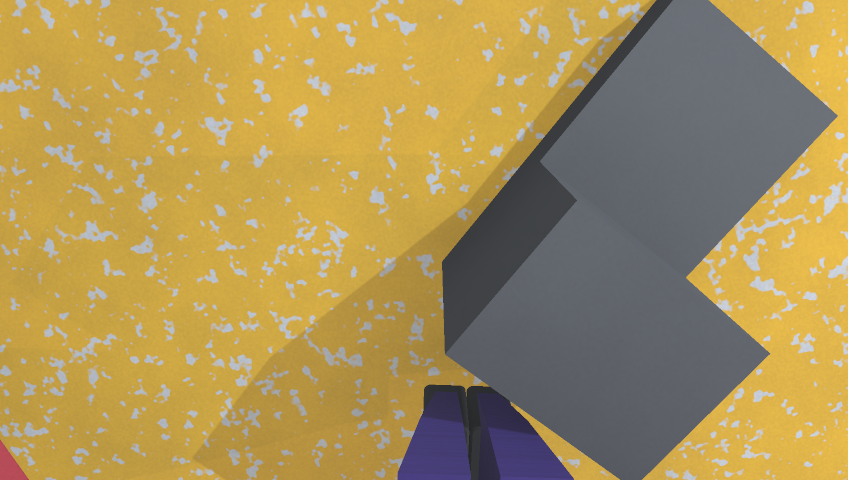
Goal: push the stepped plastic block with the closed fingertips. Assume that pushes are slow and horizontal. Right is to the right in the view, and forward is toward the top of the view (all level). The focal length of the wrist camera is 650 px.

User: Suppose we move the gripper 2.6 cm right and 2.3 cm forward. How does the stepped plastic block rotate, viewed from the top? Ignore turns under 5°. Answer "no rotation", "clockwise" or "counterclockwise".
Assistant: counterclockwise
